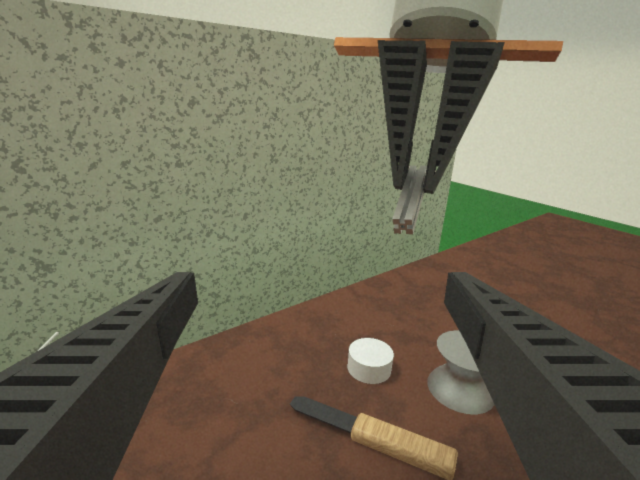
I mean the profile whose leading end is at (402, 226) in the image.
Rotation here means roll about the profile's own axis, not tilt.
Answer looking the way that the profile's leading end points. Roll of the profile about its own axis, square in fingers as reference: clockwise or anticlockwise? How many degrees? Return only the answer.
Clockwise, 9°
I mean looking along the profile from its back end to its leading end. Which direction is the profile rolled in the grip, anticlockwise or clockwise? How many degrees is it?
Clockwise, 9°
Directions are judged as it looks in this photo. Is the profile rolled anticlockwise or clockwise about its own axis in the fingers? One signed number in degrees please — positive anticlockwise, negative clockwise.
9
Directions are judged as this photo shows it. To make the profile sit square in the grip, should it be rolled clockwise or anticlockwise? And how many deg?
Clockwise, 9°
